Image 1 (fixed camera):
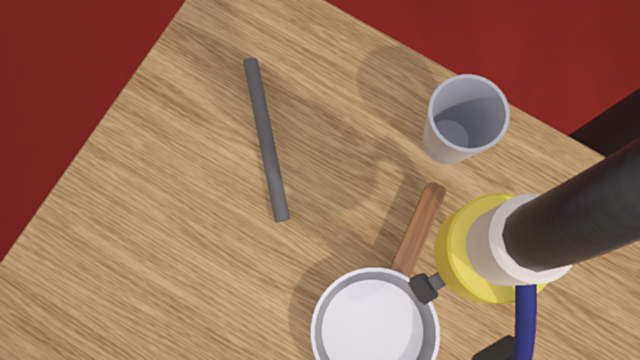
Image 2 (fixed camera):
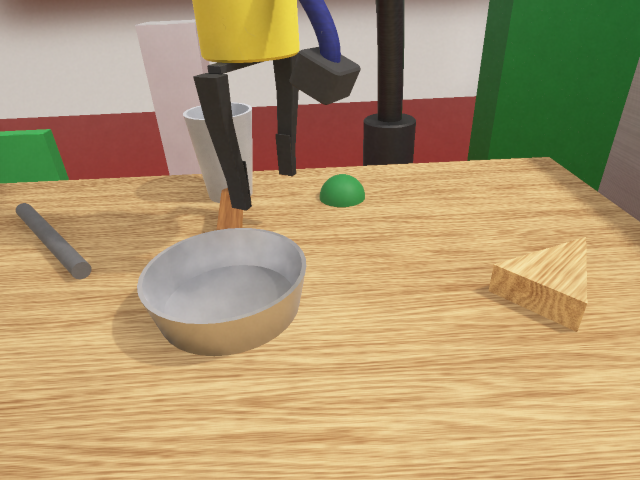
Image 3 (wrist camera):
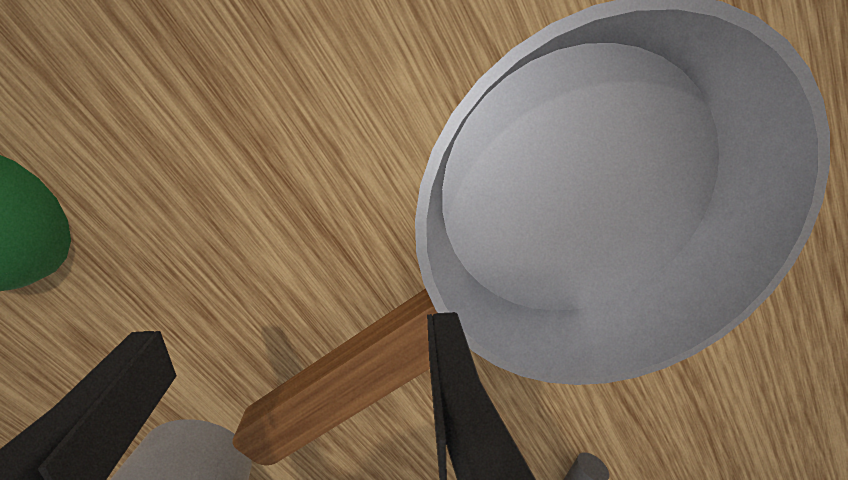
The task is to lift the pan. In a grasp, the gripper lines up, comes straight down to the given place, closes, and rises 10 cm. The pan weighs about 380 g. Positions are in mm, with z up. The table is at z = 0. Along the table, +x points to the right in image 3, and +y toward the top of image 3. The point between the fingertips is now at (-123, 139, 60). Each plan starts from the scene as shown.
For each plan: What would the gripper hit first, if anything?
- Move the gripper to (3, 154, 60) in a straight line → Nothing
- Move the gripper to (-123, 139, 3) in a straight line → The pan
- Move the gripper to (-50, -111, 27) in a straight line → Nothing
